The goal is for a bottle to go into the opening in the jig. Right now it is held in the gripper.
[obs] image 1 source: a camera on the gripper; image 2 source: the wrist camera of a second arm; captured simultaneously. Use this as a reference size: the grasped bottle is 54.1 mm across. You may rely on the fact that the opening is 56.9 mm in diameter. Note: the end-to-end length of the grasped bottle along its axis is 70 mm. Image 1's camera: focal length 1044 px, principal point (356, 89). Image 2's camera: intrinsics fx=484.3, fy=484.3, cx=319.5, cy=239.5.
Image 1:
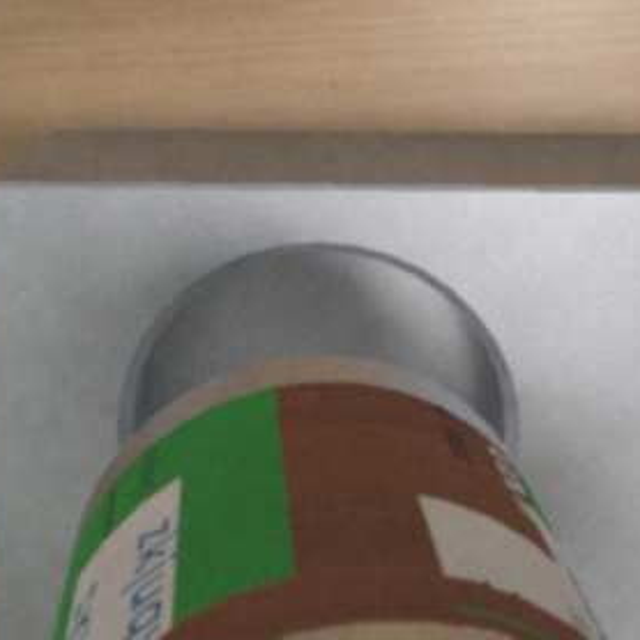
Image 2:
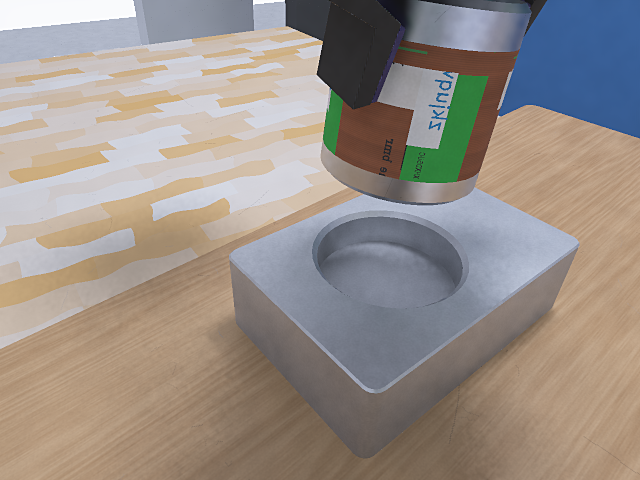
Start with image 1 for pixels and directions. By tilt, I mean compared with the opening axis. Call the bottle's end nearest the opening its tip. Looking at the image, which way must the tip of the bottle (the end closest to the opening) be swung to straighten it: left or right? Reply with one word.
right
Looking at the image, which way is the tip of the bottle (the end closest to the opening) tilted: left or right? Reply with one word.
left
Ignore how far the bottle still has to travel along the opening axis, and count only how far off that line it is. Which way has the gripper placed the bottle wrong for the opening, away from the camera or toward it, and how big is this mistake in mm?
Toward the camera, 2.7 mm.
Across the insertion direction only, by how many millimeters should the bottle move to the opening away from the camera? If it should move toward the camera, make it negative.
+2.7 mm
